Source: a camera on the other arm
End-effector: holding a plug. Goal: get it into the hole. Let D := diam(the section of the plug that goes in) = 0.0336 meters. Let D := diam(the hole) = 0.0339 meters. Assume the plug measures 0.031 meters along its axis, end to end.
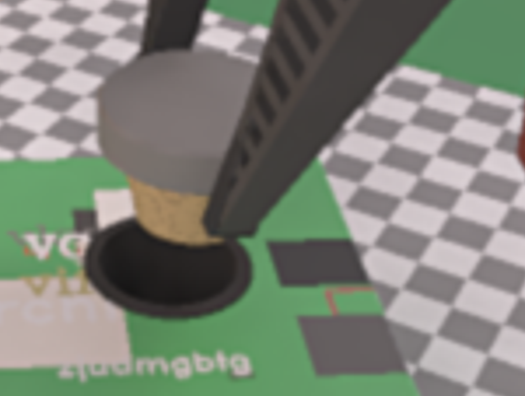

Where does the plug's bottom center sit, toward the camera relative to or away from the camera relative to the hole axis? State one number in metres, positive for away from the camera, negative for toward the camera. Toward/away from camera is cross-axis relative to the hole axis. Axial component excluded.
+0.001

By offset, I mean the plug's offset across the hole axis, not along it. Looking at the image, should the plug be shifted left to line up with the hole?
Yes

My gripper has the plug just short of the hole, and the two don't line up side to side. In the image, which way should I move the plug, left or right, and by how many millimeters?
Left, 5 mm

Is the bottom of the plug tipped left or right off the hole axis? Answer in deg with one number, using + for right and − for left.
0
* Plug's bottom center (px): (191, 207)
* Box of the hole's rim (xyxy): [98, 220, 237, 305]
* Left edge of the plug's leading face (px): (133, 203)
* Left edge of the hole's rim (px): (98, 255)
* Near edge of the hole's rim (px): (164, 305)
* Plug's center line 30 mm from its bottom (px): (199, 100)
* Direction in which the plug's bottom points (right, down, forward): [0.00, 0.87, 0.50]
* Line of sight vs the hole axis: 53°
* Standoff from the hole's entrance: 0.015 m
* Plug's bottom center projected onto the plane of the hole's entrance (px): (188, 259)
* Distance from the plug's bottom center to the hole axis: 0.005 m
